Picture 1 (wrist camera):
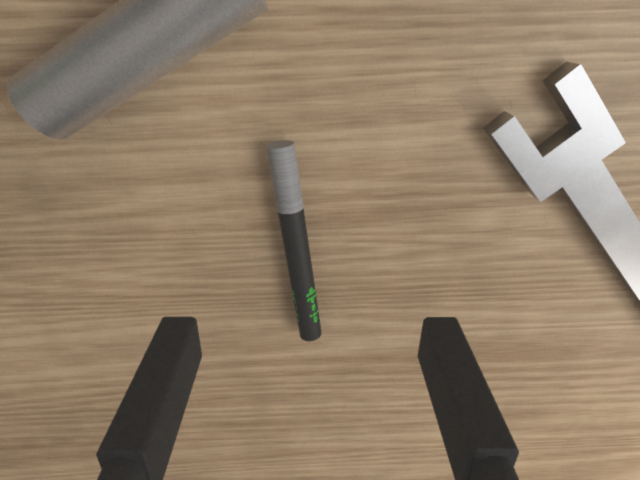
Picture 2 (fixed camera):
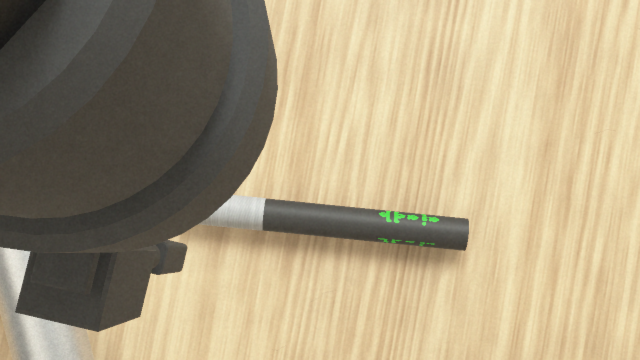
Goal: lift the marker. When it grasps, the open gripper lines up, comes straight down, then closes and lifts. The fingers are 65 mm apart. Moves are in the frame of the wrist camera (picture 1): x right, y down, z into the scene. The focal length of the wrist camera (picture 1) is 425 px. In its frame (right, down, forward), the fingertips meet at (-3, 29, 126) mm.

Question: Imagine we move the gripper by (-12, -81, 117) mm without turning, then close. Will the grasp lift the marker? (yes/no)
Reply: yes
